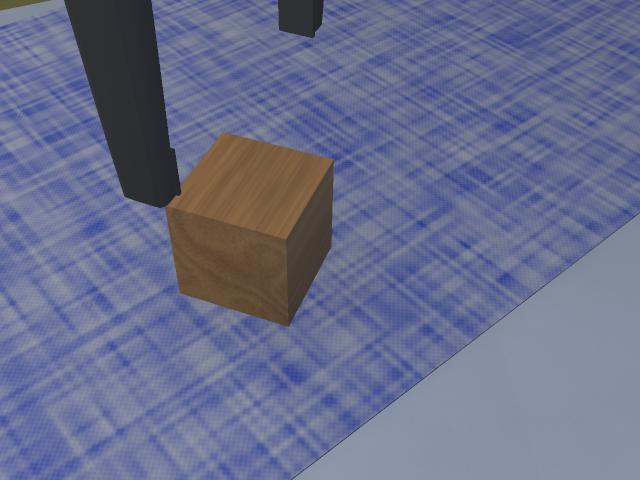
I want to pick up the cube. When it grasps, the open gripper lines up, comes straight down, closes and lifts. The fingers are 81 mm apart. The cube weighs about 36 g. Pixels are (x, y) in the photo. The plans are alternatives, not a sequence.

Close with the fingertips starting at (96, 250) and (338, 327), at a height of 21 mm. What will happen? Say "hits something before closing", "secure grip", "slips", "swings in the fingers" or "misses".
misses

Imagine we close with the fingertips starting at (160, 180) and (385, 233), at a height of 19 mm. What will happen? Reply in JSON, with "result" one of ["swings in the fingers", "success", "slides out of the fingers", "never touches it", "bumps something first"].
{"result": "success"}

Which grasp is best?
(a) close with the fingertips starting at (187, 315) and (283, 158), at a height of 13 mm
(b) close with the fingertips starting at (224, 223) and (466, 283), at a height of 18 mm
(a)
